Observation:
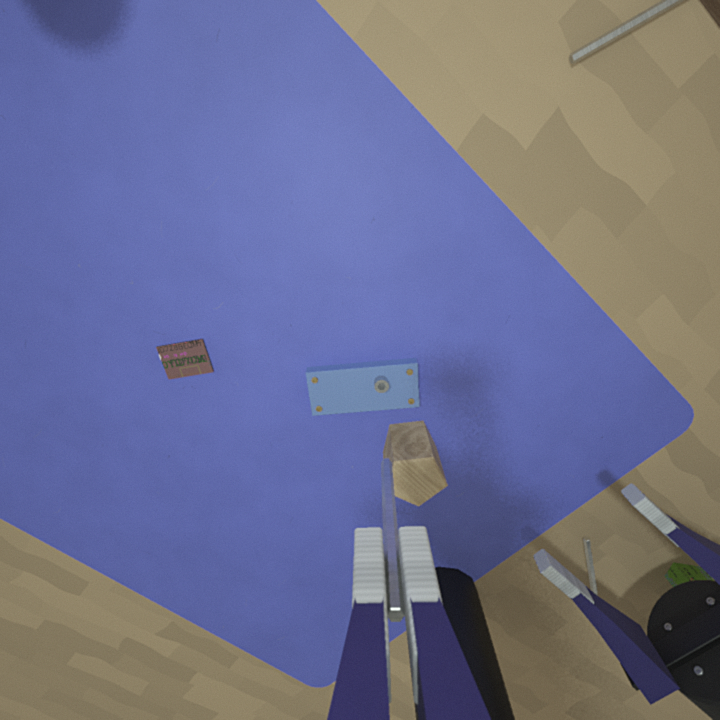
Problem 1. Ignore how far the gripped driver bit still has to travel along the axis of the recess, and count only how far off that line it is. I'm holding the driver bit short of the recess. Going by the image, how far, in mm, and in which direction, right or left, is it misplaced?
1.7 mm, left

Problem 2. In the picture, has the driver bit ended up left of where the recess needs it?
Yes

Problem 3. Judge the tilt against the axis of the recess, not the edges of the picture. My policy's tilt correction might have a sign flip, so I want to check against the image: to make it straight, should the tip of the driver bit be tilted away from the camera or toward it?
The tip should be tilted toward the camera.

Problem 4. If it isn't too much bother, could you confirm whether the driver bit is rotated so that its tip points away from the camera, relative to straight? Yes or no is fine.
Yes
